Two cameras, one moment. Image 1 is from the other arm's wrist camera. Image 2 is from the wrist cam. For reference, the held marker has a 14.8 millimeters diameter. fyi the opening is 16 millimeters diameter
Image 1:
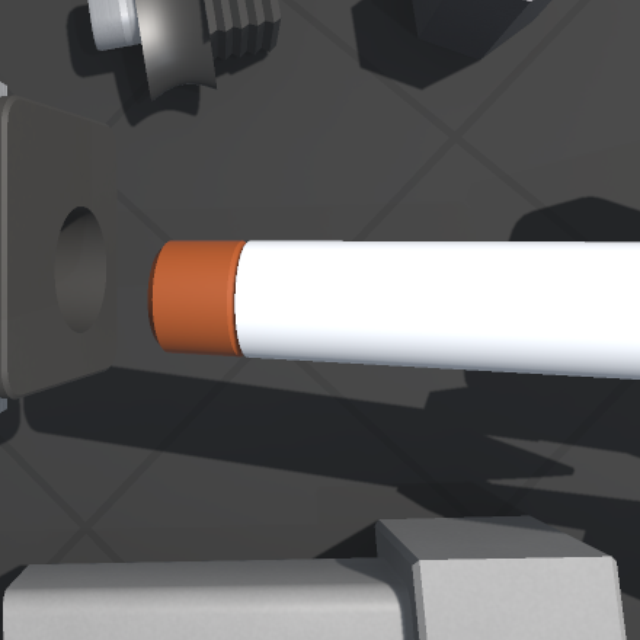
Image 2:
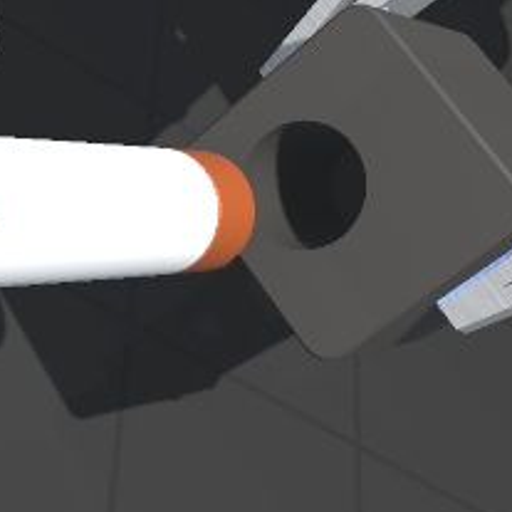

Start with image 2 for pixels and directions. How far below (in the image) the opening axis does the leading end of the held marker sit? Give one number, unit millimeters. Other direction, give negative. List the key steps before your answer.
Leading end at (201, 211), opening at (302, 185)
Gap along the axis ≈ 7.5 mm
Pushed straight in, it lands at (226, 210)
Its miss has a component of 25.3 px toward the bottom of the picture
Scale that way ≈ 8.02 px/mm
Offset = 25.3 / 8.02 = 3.2 mm
Answer: 3.2
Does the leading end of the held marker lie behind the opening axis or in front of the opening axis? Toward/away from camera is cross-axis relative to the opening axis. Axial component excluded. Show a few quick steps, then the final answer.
Image 2: leading end at (201, 211), opening at (302, 185)
Image 1: leading end at (164, 296), opening at (82, 269)
Let g be the gap along the axis, d the offset away from image 2's camera, and s the offset downward in image 2
s ≈ 3.2 mm
In image 2 it looks 12.0 mm out along the axis: 0.36 g + 0.93 d - 0.02 s = 12.0
In image 1 it looks 10.9 mm out along the axis: 0.91 g + 0.33 d + 0.24 s = 10.9
Solving: g = 7.5 mm, d = 10.1 mm
Answer: behind
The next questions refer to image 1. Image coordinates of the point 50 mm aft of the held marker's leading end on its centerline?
(598, 309)
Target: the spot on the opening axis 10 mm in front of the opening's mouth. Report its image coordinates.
(157, 270)
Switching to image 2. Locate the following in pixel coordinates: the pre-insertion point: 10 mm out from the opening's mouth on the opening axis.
(270, 184)
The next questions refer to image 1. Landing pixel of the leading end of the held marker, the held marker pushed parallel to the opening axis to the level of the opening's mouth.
(111, 295)
